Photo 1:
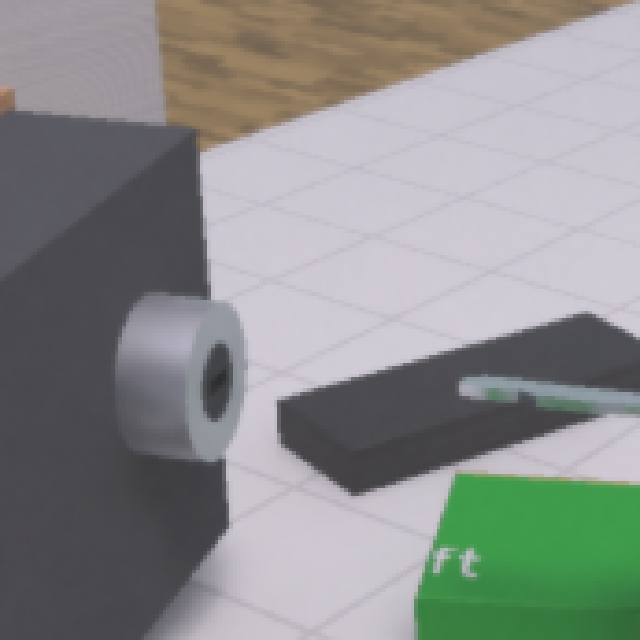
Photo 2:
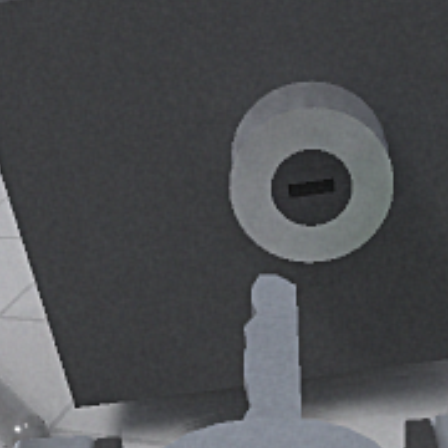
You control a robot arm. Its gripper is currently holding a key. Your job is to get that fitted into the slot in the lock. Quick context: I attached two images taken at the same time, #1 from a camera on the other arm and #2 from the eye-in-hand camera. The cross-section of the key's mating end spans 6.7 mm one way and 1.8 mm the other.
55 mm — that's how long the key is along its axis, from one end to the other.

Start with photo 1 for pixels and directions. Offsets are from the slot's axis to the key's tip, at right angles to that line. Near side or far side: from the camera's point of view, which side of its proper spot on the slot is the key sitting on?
Near side
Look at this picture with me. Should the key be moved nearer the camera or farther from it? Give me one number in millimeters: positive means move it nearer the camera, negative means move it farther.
-8 mm
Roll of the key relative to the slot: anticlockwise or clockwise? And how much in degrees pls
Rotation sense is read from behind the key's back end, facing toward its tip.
6° clockwise
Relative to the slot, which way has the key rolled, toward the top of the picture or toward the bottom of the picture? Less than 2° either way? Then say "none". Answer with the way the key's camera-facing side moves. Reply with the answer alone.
up
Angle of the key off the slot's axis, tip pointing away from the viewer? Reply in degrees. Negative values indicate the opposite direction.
0
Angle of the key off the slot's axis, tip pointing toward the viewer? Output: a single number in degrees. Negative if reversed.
0
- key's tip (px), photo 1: [461, 386]
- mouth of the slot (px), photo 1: [217, 382]
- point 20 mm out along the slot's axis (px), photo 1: [338, 396]
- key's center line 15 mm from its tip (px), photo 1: [558, 397]
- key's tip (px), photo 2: [268, 281]
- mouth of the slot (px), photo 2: [311, 188]
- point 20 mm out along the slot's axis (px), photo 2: [316, 246]
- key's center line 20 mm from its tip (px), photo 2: [268, 370]
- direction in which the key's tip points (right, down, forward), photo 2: [0.00, -0.60, 0.80]
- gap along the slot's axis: 42 mm
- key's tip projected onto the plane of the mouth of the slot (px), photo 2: [268, 150]
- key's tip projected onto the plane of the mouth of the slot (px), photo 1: [200, 355]
